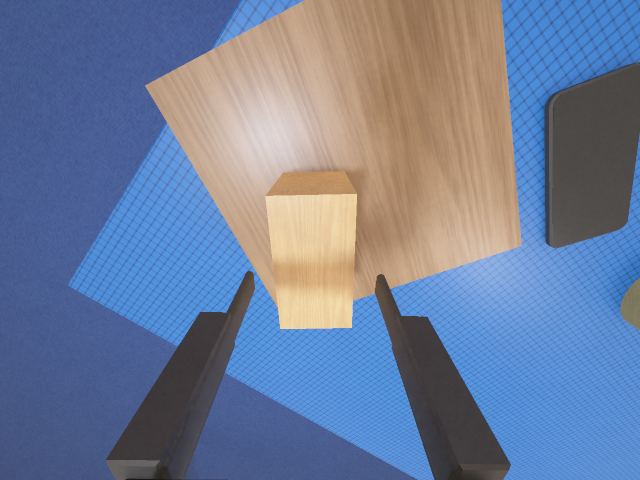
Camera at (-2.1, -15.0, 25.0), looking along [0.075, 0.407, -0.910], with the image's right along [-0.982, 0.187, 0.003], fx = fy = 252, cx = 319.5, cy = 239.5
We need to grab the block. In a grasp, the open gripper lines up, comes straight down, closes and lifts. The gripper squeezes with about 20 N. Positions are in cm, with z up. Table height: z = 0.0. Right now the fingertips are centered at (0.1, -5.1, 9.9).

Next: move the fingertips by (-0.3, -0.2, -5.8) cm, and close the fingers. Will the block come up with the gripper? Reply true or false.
true

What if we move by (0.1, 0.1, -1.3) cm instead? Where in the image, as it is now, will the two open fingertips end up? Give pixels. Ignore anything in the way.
(257, 272) and (370, 275)

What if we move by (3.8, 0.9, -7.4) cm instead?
(237, 252) and (323, 254)

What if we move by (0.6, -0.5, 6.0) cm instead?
(211, 342) and (386, 345)

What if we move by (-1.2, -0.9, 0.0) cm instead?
(267, 267) and (391, 270)
